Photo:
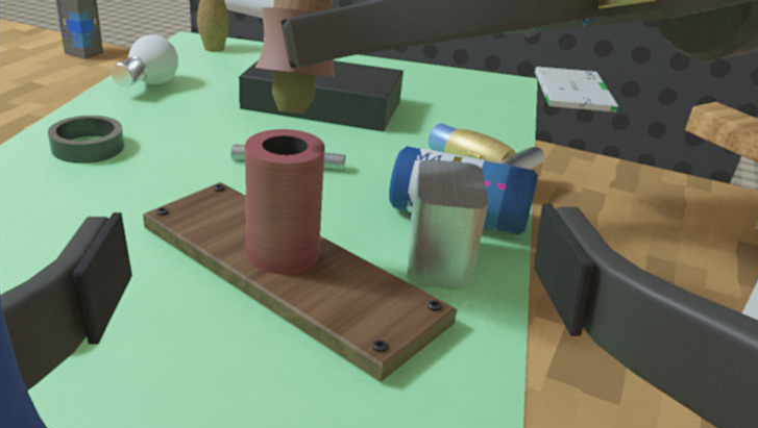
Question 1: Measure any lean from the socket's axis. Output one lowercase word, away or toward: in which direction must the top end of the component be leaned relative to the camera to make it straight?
toward
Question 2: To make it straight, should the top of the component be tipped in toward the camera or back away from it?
It should be tipped 19.4 degrees in toward the camera.
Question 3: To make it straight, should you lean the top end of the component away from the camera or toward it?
toward
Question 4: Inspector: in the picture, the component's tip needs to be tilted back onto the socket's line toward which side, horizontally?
Right
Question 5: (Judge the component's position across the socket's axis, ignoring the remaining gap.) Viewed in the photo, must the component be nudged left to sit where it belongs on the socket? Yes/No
Yes
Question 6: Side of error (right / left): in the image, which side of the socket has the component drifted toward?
Right
